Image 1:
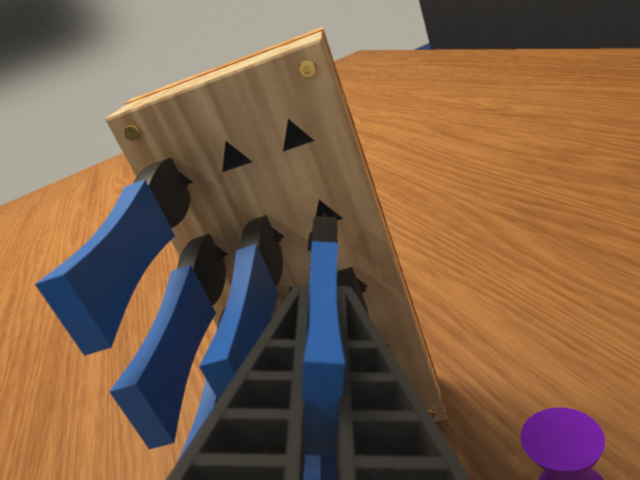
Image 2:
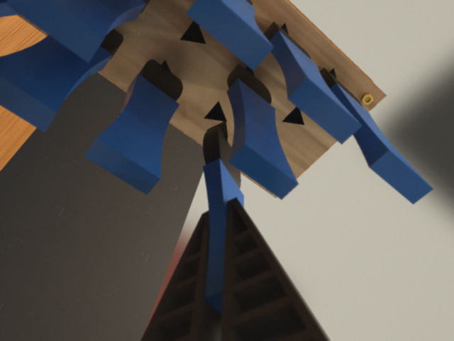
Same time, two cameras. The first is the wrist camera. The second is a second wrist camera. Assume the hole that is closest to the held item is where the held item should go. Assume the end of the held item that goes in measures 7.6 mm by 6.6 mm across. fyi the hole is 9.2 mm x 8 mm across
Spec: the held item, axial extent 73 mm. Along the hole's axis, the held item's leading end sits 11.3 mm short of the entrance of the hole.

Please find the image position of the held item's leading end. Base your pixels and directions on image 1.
(323, 227)

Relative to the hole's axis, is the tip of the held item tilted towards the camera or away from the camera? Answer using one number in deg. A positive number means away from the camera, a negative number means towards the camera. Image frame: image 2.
-4.8

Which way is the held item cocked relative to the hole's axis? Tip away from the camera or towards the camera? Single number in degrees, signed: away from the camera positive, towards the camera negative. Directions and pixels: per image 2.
-4.8

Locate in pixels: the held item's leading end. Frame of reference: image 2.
(219, 129)

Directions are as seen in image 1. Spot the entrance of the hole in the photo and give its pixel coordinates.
(325, 215)

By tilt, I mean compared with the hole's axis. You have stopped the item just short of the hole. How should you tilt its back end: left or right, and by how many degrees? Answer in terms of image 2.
Left, 3.1°

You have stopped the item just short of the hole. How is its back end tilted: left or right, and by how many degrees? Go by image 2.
Right, 3.1°

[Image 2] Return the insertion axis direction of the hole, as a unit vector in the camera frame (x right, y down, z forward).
[-0.01, -0.52, 0.86]

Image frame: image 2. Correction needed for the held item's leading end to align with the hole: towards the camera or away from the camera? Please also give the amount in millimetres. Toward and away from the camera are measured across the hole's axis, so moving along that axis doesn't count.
1.1 mm towards

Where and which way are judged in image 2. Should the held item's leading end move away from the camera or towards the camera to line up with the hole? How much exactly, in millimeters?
1.1 mm towards

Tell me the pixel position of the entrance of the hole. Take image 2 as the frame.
(216, 113)

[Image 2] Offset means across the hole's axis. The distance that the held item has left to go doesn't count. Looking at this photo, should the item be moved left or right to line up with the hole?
It should be moved left.

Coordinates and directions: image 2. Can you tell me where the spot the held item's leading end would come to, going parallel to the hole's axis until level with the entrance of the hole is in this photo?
(219, 116)

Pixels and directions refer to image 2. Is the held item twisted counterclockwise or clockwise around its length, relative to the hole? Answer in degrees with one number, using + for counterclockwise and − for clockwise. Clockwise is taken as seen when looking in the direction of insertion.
-22.9

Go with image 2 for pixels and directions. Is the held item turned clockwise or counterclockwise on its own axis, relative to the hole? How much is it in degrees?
22.9 deg clockwise

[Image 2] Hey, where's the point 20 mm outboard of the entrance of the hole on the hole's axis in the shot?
(215, 137)

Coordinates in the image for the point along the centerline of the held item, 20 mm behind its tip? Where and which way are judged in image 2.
(222, 161)

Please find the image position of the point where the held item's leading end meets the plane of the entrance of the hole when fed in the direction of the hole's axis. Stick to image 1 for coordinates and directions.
(323, 210)

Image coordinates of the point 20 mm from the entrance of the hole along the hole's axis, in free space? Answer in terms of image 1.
(324, 248)

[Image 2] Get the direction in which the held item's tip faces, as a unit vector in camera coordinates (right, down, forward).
[-0.06, -0.59, 0.81]

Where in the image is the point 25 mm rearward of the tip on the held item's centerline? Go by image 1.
(322, 266)

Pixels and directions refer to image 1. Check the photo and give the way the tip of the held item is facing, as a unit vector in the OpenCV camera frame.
[0.01, -0.36, 0.93]

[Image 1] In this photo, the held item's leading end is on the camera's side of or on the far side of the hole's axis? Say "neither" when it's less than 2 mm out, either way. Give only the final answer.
neither

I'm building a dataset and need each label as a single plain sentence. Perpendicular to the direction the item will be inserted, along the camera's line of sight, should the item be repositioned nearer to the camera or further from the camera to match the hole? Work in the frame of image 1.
It should be repositioned further from the camera.
